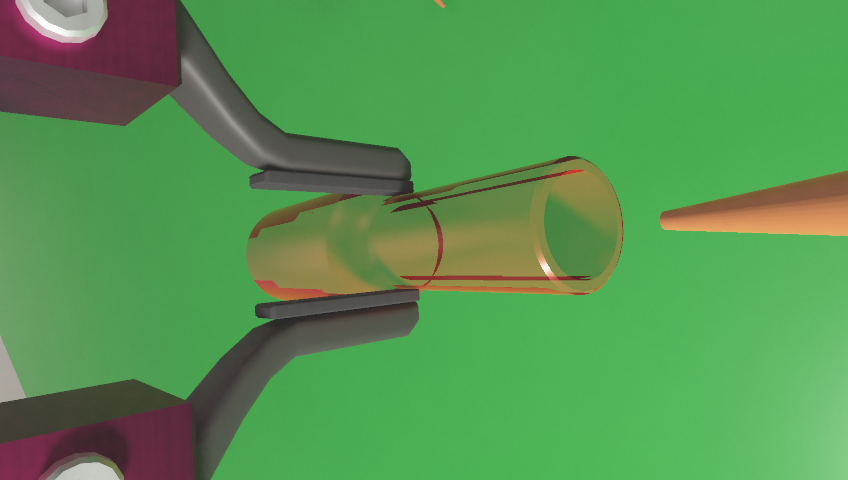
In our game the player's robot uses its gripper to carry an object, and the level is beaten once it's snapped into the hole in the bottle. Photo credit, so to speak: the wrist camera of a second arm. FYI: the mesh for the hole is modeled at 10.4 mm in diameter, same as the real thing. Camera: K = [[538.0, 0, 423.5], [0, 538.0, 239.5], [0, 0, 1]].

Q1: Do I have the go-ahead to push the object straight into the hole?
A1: Yes. It's lined up and straight, so push it straight in.
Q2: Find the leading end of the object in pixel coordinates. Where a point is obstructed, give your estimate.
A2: (665, 220)
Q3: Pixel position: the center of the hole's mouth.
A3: (582, 224)
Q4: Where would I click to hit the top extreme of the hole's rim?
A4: (577, 169)
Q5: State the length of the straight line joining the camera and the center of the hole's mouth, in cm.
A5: 5.2 cm
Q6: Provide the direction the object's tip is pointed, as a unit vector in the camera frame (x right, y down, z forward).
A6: [-0.57, 0.06, 0.82]
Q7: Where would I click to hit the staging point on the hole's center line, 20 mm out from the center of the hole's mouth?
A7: (840, 198)
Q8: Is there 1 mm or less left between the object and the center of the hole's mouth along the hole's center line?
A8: no
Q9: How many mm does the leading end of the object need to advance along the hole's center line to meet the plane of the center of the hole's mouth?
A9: 8.3 mm
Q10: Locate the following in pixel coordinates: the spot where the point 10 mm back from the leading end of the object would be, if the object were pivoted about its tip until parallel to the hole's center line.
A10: (808, 207)
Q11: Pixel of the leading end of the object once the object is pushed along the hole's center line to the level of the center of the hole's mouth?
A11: (582, 228)
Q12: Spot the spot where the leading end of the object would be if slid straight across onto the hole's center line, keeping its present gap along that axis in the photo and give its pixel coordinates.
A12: (665, 216)
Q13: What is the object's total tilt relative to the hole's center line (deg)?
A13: 0°
